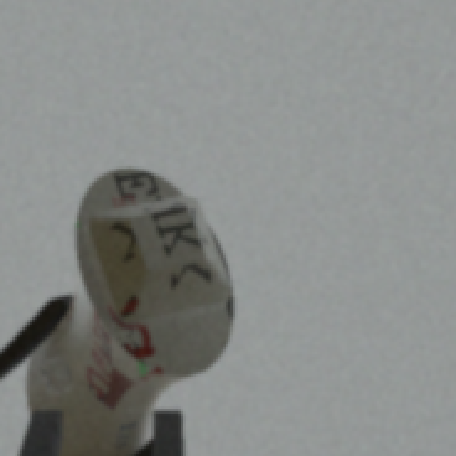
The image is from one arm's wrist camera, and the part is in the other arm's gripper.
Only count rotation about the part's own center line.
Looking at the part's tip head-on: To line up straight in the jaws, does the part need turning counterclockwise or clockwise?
counterclockwise
